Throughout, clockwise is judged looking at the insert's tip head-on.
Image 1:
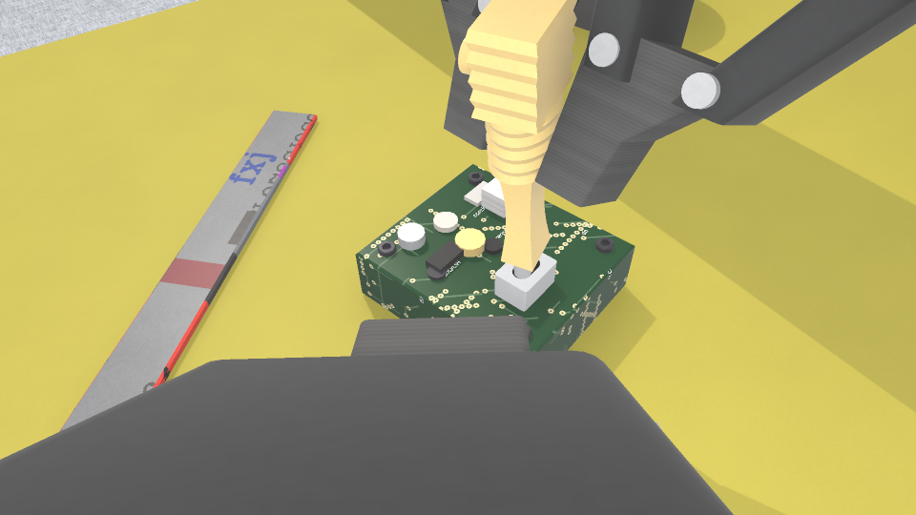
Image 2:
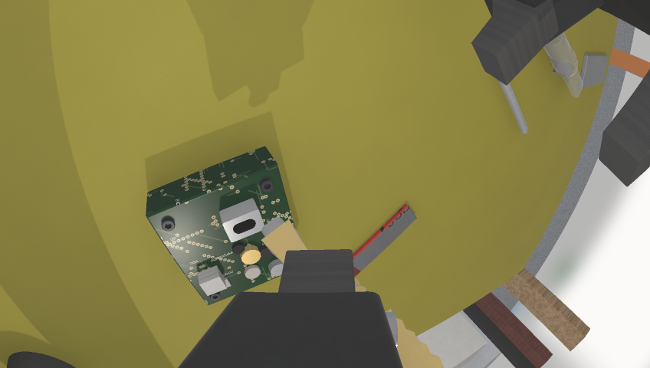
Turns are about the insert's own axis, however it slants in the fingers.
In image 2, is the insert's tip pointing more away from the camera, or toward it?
Away

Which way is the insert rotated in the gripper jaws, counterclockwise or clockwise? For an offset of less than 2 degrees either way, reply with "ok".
Clockwise

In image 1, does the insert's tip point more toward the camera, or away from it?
Away
